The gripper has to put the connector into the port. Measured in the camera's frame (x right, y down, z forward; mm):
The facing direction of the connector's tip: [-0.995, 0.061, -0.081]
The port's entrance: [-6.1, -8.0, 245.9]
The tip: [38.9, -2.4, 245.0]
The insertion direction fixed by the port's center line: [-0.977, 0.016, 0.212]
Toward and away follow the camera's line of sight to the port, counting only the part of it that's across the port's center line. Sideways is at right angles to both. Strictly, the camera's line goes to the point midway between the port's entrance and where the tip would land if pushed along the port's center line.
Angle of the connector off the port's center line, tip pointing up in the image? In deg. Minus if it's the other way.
-2.3

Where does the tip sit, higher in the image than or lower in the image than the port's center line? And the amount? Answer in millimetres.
6.4 mm lower

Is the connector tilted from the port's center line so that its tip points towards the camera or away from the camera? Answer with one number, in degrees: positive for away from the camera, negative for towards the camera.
-16.9

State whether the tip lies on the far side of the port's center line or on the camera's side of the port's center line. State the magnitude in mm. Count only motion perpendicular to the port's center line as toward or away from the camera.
8.6 mm to the far side
